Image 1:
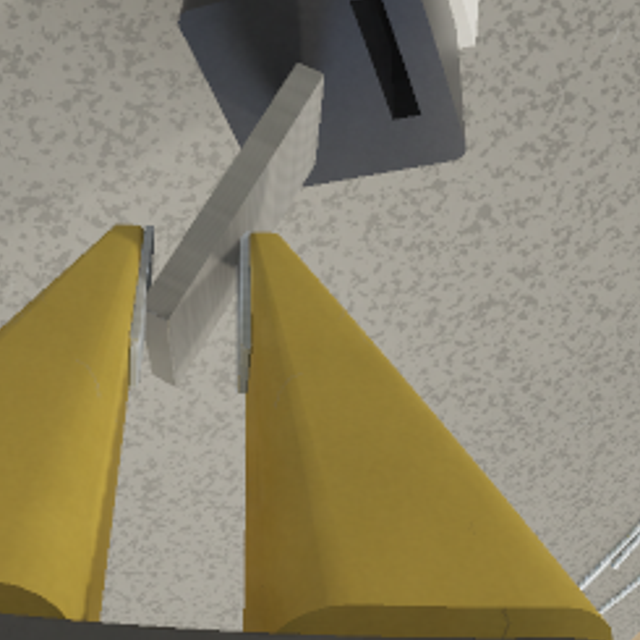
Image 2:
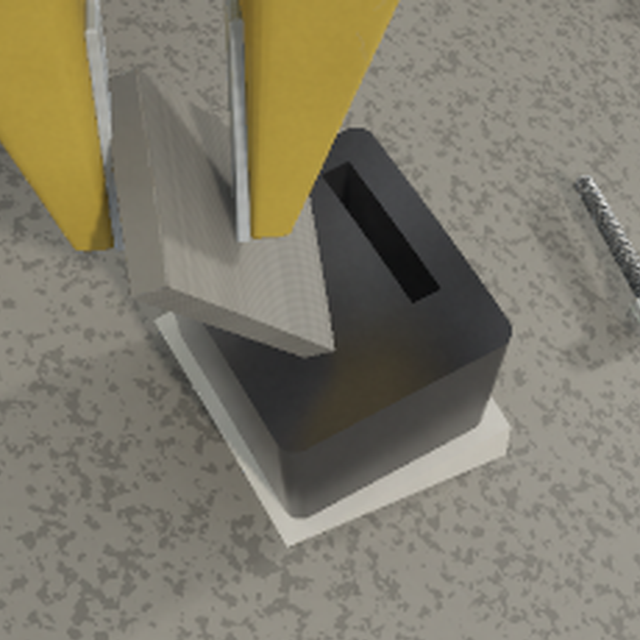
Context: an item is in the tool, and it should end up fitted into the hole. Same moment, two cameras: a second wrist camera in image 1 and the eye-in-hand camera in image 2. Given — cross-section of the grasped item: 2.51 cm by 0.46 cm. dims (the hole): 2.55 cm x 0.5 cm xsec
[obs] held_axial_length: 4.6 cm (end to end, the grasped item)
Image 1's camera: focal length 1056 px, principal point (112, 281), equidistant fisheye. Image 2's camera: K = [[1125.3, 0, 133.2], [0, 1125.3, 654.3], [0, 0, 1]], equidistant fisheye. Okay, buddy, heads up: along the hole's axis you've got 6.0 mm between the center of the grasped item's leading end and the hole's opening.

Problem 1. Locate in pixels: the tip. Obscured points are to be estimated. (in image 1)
(307, 115)
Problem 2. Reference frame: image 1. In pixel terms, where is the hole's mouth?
(387, 60)
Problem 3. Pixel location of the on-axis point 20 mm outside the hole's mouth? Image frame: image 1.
(387, 146)
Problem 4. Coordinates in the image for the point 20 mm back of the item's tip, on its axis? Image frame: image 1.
(248, 209)
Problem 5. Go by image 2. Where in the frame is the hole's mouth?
(380, 229)
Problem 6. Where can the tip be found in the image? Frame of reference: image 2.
(306, 267)
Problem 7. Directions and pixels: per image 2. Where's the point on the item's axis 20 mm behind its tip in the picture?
(244, 235)
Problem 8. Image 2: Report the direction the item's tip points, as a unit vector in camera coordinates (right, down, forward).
[0.51, -0.10, 0.85]
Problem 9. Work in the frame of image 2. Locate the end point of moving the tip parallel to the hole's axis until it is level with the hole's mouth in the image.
(307, 287)
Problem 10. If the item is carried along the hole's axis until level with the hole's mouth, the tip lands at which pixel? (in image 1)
(309, 91)
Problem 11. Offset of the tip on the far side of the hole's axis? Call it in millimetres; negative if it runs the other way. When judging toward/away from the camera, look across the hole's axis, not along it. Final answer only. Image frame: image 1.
7.4
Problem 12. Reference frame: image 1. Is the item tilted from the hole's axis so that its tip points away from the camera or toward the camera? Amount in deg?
11° toward
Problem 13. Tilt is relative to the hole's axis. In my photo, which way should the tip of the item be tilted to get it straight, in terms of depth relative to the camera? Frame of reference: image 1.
Away from the camera
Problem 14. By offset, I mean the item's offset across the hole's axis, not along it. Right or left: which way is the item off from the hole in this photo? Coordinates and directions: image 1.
It's off to the left.
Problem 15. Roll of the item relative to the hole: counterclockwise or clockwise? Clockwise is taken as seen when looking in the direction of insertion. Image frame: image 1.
Clockwise
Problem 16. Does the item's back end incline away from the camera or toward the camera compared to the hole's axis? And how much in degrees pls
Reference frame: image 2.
16° toward
